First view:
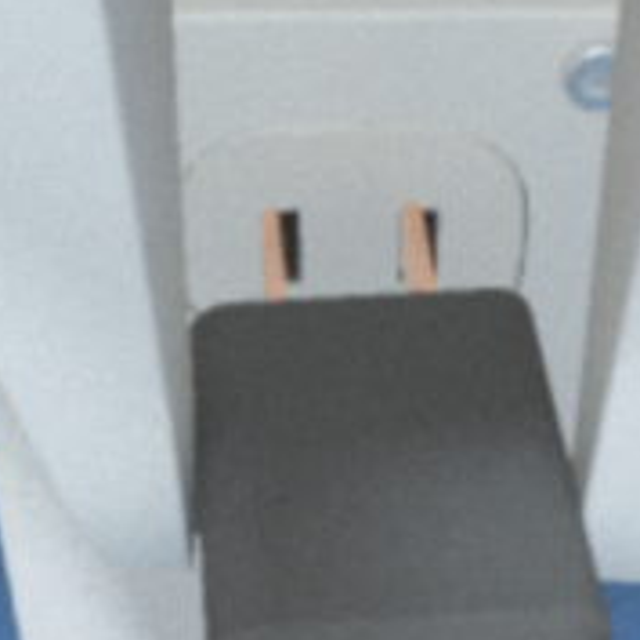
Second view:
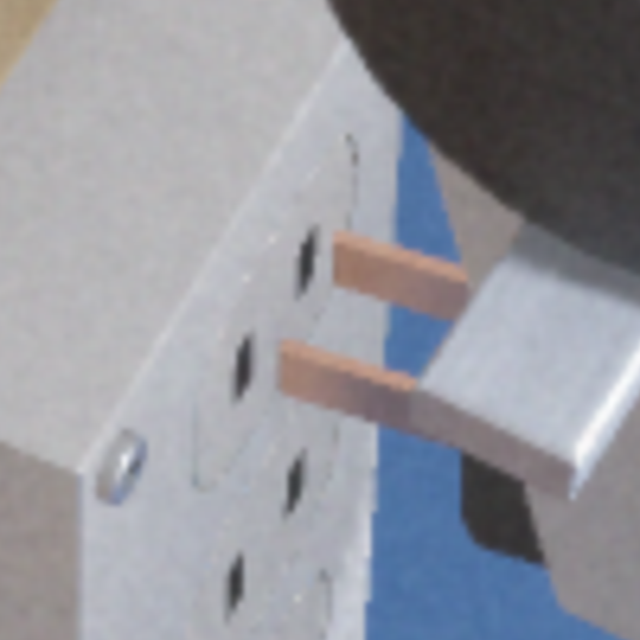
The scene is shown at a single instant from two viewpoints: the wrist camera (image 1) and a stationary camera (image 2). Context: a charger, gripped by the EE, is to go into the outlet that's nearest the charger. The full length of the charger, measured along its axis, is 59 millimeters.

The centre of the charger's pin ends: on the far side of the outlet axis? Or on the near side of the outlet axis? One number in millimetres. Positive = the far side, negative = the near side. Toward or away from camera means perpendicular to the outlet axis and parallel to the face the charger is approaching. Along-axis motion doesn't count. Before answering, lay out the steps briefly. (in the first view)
The first view: tip at (339, 233), outlet at (350, 246)
The second view: tip at (306, 310), outlet at (275, 314)
Let g be the gap along the axis, d the offset away from the first view's camera, and s the offset to the right in the first view
s ≈ -1.0 mm
In the first view it looks -1.2 mm out along the axis: 0.62 g + 0.79 d = -1.2
In the second view it looks 2.4 mm out along the axis: 0.97 g + 0.2 d + 0.13 s = 2.4
Solving: g = 3.5 mm, d = -4.3 mm
Final answer: -4.3
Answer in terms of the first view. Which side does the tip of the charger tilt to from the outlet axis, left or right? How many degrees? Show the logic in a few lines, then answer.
Tip at (339, 233)
30 mm back along its center line: (371, 453)
If it were straight, that would be at (345, 469)
The difference has a component of 26.7 px right
At about 12.48 px/mm, that's 26.7 / 12.48 = 2.1 mm
Its tail end leans asin(2.1 / 30) = 4° that way, so its tip points left
Final answer: 4° left
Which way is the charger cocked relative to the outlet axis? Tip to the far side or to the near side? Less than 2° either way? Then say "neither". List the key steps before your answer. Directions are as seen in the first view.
Tip at (339, 233)
30 mm back along its center line: (371, 453)
If it were straight, that would be at (345, 469)
The difference has a component of 14.3 px to the near side
At about 9.05 px/mm, that's 14.3 / 9.05 = 1.6 mm
Its tail end leans asin(1.6 / 30) = 3° that way, so its tip points to the far side
Final answer: Far side
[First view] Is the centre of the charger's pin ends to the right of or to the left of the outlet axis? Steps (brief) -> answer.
Tip at (339, 233), outlet at (350, 246)
Gap along the axis ≈ 3.4 mm
Pushed straight in, it lands at (338, 210)
Its miss has a component of 10.5 px left
Scale that way ≈ 10.86 px/mm
Offset = 10.5 / 10.86 = 1.0 mm
Final answer: Left
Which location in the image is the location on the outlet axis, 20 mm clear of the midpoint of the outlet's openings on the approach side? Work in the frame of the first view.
(354, 393)
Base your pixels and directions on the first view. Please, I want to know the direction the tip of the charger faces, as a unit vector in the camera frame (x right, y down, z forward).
[-0.08, -0.74, 0.67]
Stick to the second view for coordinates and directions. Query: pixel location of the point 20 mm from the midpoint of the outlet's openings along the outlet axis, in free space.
(481, 400)
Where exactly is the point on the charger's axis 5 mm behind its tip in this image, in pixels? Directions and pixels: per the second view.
(360, 326)
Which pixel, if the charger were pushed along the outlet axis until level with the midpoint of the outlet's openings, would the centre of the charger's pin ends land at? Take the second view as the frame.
(271, 295)
